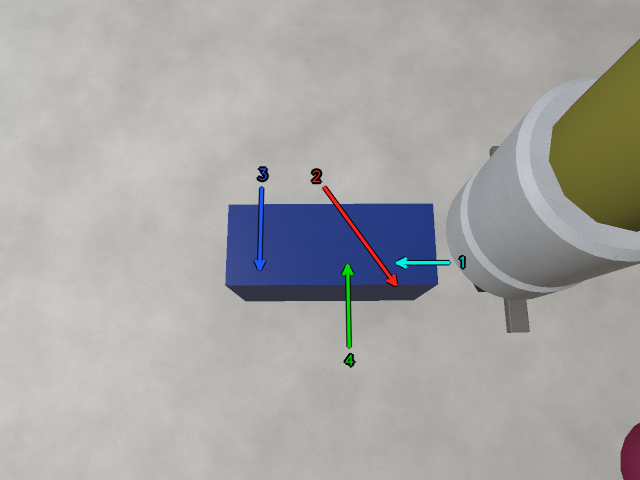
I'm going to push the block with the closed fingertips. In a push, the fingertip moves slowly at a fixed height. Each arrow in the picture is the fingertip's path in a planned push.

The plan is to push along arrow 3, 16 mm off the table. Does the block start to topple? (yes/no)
no
